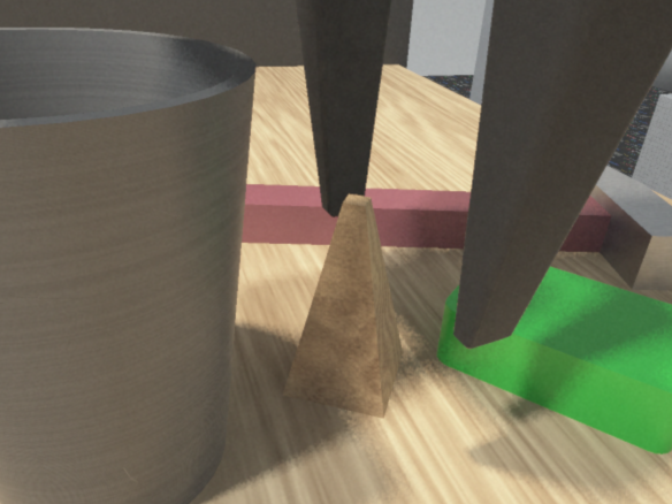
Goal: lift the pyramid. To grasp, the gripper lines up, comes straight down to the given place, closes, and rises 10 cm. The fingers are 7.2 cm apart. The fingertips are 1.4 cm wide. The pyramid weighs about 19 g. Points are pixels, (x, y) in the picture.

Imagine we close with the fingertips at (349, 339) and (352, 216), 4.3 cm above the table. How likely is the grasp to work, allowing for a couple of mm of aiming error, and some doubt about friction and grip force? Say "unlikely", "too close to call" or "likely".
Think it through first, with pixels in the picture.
Way in: clear.
The fingers overlap it by 2.2 cm from their tips.
Width at the pads: 1.8 cm
Once gripped, the pads press on it about 15° from head-on.
Weight: about 19 g
Center of mass: (349, 326), 0.0 cm horizontally from the middle of where it's gripped
The pads can hold that.
Answer: likely
